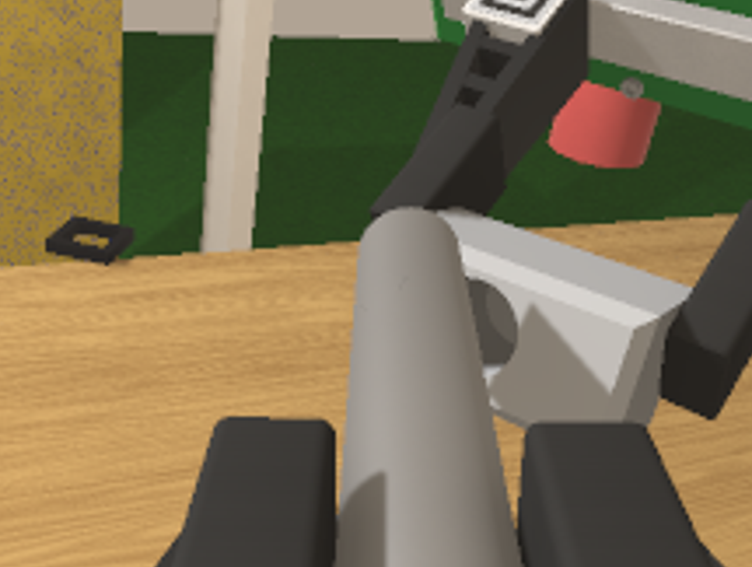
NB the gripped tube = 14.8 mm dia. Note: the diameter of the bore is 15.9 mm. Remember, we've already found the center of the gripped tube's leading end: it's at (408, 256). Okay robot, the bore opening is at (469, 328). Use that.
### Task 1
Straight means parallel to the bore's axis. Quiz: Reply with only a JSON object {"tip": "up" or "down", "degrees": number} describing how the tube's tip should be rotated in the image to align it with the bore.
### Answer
{"tip": "down", "degrees": 23}
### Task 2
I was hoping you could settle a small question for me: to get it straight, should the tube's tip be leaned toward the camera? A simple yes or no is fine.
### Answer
Yes
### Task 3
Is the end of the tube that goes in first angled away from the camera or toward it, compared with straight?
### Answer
away
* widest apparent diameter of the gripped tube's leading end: 102 px
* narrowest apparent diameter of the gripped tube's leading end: 94 px
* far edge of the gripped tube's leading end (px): (365, 279)
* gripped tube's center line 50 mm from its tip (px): (420, 443)
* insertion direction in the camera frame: [0.55, -0.19, 0.82]
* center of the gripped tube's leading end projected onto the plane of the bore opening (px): (441, 248)
